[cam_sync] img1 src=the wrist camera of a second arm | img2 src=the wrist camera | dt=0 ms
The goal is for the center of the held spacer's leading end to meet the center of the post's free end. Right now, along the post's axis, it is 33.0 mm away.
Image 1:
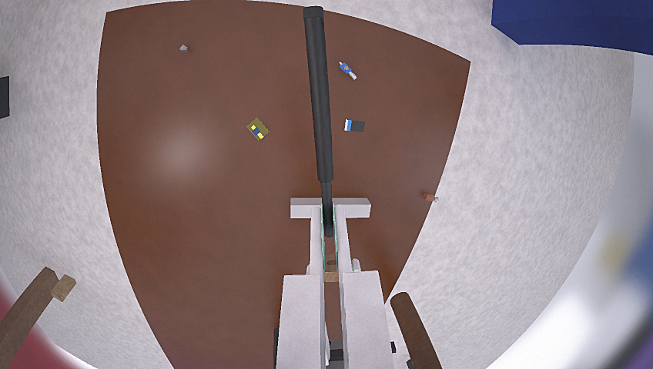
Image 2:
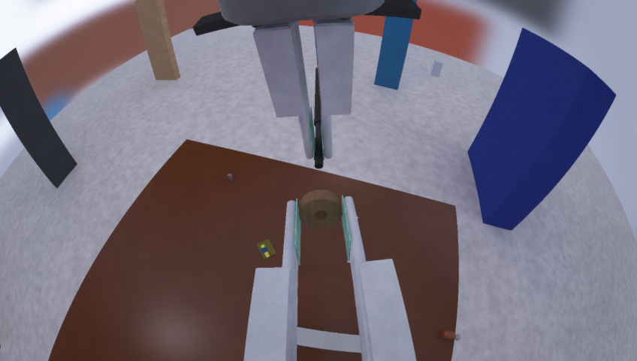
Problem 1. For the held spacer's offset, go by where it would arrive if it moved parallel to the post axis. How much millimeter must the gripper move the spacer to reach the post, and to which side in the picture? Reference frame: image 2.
1.5 mm to the left

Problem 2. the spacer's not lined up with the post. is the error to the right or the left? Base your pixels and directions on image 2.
to the right

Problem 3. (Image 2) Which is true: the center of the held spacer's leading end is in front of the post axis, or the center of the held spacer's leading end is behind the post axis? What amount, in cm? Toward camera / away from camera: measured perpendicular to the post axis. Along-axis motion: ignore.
0.10 cm behind

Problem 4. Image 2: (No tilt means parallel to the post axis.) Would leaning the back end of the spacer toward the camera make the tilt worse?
Yes

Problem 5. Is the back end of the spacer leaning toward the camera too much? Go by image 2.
Yes

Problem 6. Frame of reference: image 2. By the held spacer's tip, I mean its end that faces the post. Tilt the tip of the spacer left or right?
Right
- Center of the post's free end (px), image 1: (329, 234)
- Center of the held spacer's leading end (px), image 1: (332, 262)
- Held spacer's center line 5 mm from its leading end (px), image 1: (333, 267)
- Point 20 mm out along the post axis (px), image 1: (330, 253)
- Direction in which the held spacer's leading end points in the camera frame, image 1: [-0.15, -0.97, -0.20]
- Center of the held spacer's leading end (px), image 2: (320, 205)
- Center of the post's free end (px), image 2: (318, 166)
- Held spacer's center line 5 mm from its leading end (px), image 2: (320, 210)
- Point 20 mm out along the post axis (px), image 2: (318, 188)
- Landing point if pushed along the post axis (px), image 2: (320, 167)
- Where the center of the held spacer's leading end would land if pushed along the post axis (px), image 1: (330, 233)

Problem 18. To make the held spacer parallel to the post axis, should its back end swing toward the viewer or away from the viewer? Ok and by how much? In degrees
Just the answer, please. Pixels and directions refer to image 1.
20° away

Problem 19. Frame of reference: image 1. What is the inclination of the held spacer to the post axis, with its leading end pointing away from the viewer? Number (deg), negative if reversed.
+20

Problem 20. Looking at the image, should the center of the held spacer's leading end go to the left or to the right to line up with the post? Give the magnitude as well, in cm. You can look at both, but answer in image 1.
0.14 cm left

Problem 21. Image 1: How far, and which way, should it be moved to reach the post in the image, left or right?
1.4 mm left
